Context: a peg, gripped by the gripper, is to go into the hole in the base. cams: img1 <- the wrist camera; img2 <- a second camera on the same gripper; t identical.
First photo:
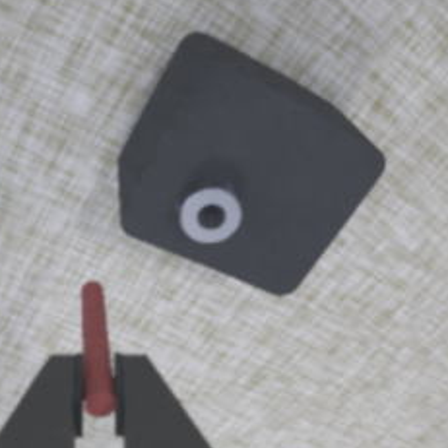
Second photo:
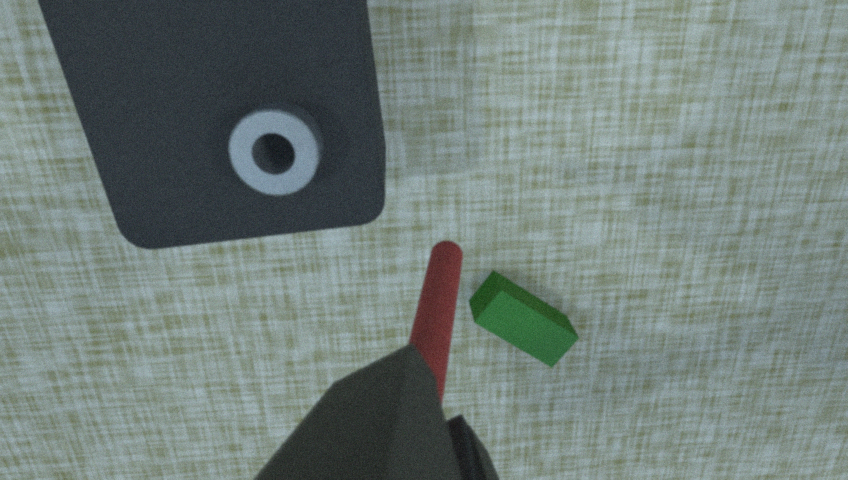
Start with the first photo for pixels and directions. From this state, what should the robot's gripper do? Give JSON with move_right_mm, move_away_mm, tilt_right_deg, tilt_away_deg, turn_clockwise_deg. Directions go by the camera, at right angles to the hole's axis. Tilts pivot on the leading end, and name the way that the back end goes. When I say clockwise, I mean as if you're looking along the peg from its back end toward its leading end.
{"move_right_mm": 34.6, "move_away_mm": -13.9, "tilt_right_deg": -4, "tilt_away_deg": 11, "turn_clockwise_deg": 0}
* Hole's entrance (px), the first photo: (211, 217)
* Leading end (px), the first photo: (92, 291)
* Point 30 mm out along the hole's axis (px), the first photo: (230, 279)
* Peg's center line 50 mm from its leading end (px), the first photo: (99, 392)
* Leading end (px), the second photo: (446, 254)
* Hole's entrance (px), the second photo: (273, 154)
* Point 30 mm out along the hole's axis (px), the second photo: (232, 209)
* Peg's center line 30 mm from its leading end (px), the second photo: (427, 353)
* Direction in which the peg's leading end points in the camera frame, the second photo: [0.13, -0.46, 0.88]
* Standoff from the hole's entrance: 0.78 cm
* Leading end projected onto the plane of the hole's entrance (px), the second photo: (443, 238)
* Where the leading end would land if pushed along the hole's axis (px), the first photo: (92, 275)
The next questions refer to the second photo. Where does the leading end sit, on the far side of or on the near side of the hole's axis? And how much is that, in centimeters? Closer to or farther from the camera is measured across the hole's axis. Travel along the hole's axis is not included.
Far side, 1.25 cm
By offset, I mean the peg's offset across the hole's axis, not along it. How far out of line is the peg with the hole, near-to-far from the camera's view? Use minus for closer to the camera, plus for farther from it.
+12.5 mm
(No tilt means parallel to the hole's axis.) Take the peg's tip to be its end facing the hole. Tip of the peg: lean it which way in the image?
Left
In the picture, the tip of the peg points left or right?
right
